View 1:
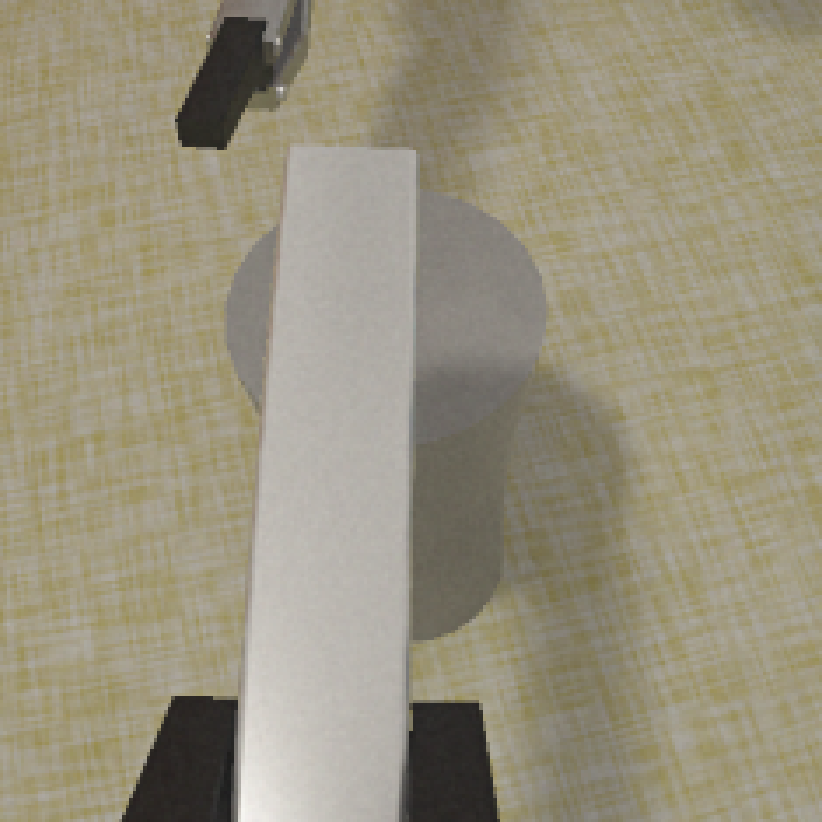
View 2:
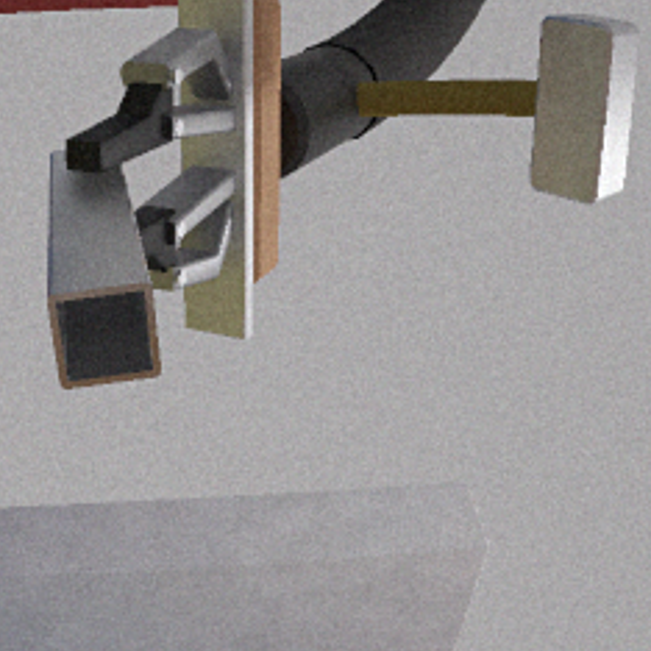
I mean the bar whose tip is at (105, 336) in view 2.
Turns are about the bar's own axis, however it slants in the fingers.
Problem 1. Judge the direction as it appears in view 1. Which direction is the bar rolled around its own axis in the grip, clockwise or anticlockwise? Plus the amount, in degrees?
4° clockwise
